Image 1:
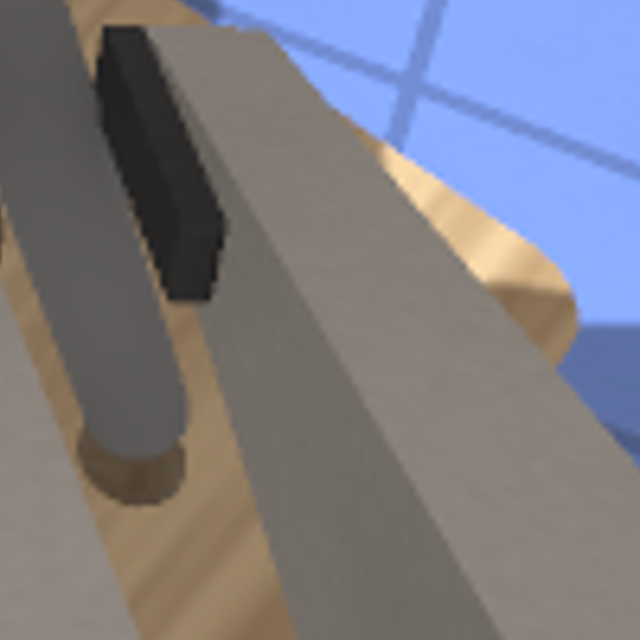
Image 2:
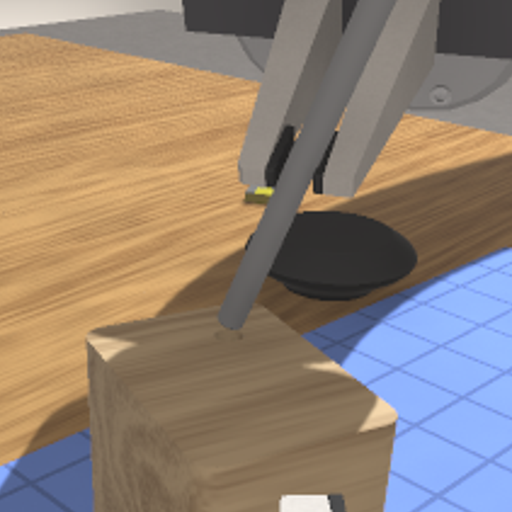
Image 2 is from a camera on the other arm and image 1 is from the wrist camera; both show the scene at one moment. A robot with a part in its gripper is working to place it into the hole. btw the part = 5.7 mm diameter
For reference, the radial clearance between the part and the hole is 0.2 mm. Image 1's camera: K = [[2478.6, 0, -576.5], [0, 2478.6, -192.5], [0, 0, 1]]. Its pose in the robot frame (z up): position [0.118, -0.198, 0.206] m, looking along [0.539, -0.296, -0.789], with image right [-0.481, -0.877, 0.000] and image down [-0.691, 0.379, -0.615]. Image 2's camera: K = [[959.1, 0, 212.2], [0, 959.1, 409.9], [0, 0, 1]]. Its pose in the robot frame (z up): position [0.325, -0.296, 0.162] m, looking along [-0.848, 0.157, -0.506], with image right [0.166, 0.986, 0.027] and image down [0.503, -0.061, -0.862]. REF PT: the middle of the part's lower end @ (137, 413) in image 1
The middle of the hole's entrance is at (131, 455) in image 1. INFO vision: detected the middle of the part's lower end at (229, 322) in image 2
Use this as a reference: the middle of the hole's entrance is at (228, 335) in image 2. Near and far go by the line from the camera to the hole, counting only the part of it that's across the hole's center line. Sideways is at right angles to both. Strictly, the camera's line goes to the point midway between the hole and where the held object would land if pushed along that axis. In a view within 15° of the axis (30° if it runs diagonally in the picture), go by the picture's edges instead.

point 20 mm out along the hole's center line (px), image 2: (232, 244)
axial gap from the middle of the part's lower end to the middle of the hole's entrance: 3.4 mm
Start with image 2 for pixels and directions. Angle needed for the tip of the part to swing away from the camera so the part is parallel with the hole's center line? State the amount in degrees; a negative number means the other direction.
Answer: -7.9
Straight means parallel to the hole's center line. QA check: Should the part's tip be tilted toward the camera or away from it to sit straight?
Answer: The tip should be tilted 7.9° toward the camera.
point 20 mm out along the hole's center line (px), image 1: (222, 290)
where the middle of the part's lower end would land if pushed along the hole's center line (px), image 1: (124, 438)
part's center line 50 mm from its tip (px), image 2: (331, 99)
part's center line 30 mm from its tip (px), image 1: (44, 142)
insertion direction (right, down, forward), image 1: [0.00, 0.61, 0.79]
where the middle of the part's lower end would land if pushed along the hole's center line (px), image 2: (228, 337)
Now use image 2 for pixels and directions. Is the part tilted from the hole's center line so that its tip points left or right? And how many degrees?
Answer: left, 19.2 degrees
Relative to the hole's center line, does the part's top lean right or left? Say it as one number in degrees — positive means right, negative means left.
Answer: +19.2
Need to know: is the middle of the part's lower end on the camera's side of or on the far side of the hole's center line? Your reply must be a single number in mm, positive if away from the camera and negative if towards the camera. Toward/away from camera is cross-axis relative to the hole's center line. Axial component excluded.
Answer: -1.0
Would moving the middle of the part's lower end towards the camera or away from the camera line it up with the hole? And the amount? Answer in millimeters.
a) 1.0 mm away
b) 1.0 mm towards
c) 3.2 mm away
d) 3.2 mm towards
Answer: a
